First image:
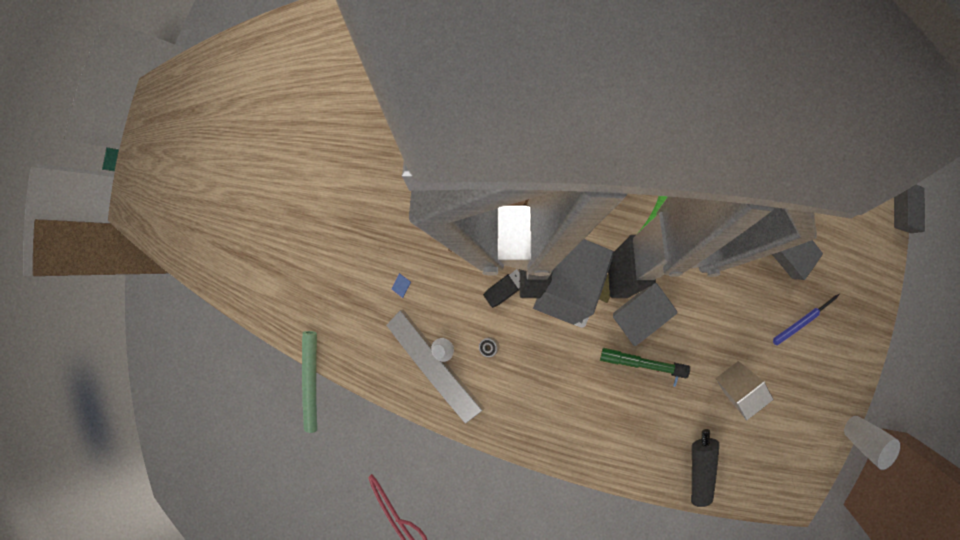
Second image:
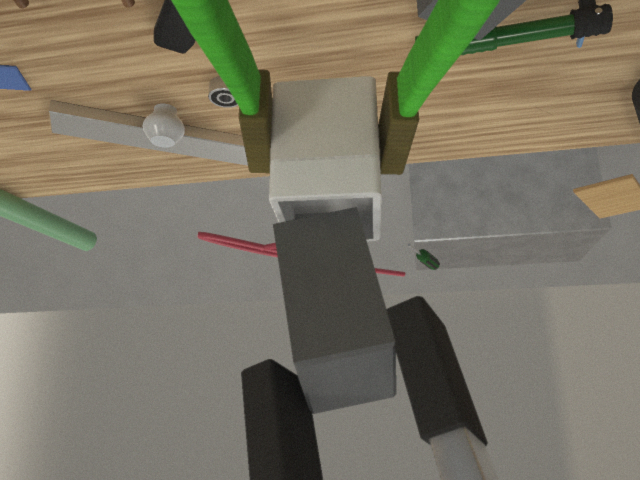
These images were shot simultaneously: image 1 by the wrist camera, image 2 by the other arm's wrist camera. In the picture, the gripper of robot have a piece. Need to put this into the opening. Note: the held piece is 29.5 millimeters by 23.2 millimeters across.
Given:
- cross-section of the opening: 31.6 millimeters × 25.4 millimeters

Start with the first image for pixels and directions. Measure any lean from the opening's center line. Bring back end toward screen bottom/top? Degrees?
Toward screen bottom, 13°

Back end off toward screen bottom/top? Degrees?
Toward screen top, 13°

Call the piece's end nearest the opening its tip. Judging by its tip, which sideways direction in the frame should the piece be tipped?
Right

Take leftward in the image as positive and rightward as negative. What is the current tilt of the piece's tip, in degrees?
17°

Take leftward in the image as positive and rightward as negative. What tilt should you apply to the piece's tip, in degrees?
-17°

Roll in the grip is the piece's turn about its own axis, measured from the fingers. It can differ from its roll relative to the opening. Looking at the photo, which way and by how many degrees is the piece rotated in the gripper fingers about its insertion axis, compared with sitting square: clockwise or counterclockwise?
clockwise, 22°

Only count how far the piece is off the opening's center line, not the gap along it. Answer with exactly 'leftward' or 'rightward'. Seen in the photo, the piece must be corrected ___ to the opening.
rightward

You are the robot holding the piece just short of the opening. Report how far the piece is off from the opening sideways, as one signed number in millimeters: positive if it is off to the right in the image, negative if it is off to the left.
-3.7 mm

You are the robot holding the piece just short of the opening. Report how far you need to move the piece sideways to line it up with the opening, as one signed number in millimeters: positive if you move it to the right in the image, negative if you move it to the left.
+3.7 mm

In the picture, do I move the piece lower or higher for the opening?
Move it higher in the picture.

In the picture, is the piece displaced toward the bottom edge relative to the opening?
Yes

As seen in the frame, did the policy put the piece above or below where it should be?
Below
